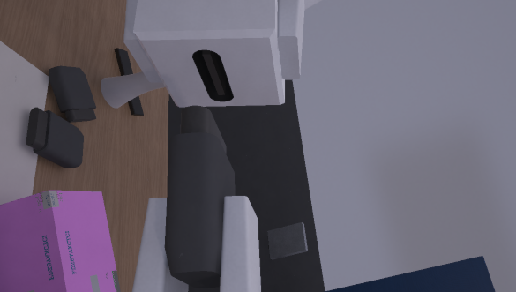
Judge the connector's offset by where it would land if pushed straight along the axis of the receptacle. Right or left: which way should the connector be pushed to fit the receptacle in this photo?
It should be pushed to the right.

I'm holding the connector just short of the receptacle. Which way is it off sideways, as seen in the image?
Left.

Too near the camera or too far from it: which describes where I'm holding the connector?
Too near the camera.

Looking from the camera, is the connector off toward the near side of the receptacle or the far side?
Near side

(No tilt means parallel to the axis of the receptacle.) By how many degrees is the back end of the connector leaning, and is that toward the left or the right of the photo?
3°, toward the right.

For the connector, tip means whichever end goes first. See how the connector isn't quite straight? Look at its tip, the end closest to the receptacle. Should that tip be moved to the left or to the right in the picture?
Right
